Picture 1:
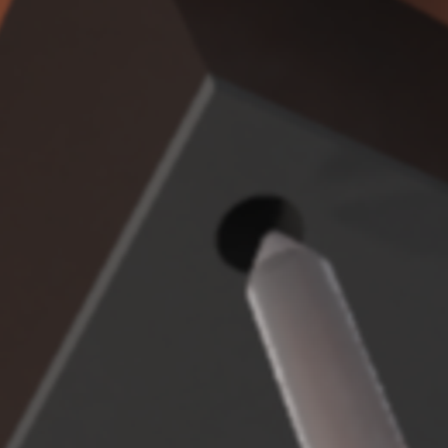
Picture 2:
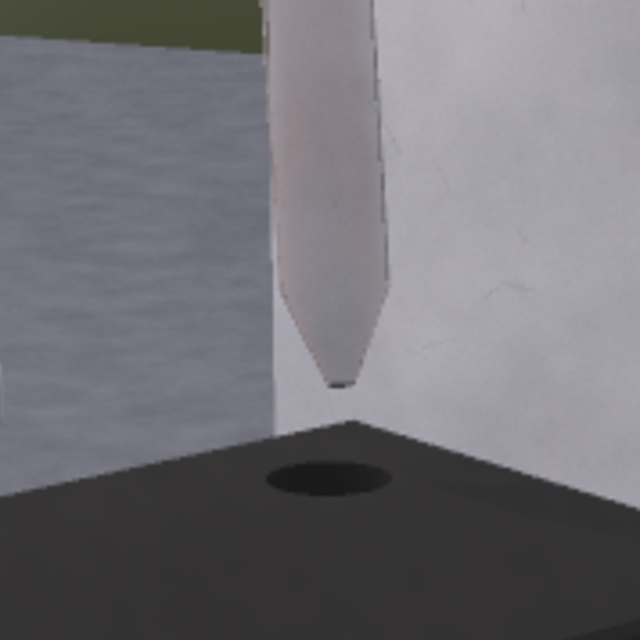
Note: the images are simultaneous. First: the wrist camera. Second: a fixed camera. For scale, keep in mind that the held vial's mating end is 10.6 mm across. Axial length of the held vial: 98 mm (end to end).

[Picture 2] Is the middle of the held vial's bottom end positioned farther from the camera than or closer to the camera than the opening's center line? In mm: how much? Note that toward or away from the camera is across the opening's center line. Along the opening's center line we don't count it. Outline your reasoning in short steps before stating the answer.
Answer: Picture 2: leading end at x=340, y=385, opening at x=328, y=478
Picture 1: leading end at x=274, y=242, opening at x=260, y=235
Let g be the gap along the axis, d the offset away from picture 2's camera, and s the offset to the right in picture 2
s ≈ 1.2 mm
In picture 2 it looks 8.9 mm out along the axis: 0.96 g + 0.27 d = 8.9
In picture 1 it looks 1.5 mm out along the axis: 0.6 g - 0.8 d = 1.5
Solving: g = 8.1 mm, d = 4.2 mm
Final answer: Farther, 4.2 mm
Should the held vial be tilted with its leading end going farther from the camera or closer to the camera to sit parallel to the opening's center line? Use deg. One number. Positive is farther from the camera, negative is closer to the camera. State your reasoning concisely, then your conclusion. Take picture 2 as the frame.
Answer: If it were straight, the held vial would be seen about 76° from end-on
It's seen about 78° from end-on
Its back end leans 78 - 76 = 2° farther from the camera, so its leading end points closer to the camera
Final answer: 2
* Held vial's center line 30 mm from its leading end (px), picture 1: x=331, y=389
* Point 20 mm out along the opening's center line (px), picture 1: x=303, y=327
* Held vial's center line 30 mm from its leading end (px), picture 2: x=321, y=75
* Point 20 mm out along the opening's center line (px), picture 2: x=326, y=273
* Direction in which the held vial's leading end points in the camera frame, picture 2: [0.07, 0.99, 0.16]
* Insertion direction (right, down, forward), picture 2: [0.02, 0.98, 0.20]
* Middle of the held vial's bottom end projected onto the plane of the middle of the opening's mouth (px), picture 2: x=341, y=466
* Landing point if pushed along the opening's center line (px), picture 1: x=257, y=205
